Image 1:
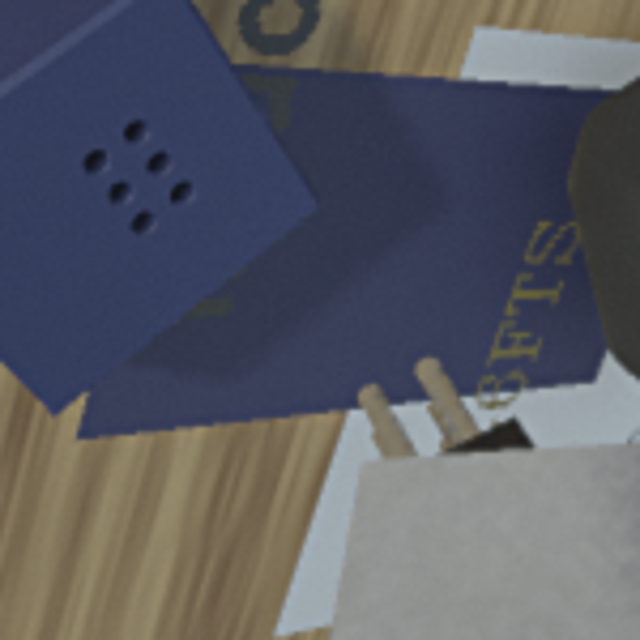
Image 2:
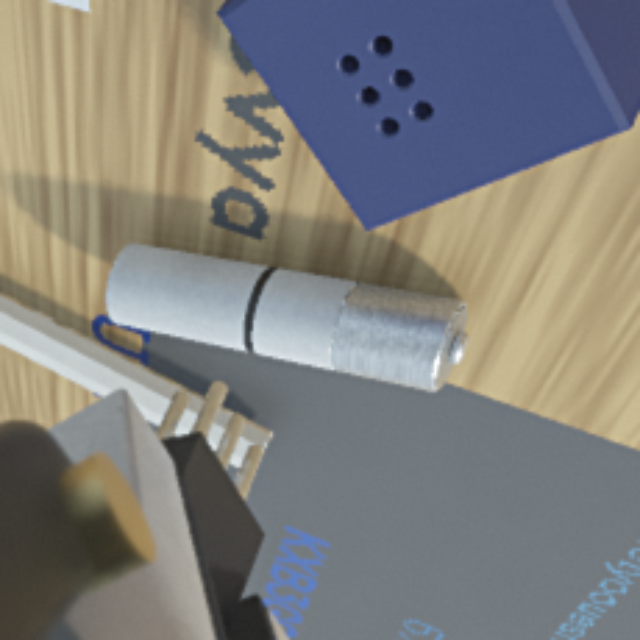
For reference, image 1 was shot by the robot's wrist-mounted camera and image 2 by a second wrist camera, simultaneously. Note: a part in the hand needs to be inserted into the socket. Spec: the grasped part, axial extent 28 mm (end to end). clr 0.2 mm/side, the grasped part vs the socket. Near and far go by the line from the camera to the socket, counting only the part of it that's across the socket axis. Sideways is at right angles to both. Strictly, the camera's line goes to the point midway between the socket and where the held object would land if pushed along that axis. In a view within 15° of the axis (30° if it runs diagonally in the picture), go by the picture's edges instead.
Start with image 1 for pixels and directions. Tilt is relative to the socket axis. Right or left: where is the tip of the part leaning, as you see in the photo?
right

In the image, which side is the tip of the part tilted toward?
Right

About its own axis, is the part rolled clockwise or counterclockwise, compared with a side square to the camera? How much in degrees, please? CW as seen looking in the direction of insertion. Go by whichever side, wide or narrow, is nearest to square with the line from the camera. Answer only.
7.6° clockwise

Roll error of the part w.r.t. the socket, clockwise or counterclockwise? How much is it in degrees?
10.2° clockwise

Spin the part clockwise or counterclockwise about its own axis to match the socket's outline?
Counterclockwise

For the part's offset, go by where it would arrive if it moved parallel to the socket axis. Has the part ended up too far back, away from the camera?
No
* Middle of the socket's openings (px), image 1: (140, 178)
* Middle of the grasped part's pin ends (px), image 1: (410, 418)
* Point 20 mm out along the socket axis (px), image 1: (274, 320)
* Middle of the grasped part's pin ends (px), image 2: (218, 423)
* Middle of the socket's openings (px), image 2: (384, 88)
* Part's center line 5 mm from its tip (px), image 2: (200, 467)
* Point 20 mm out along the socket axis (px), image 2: (292, 244)
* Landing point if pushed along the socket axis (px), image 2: (391, 127)
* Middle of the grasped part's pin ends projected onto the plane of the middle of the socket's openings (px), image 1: (133, 134)

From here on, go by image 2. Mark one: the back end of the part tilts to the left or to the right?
right

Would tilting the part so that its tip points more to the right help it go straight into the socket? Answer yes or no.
yes

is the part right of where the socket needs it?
yes

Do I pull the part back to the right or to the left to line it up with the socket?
left
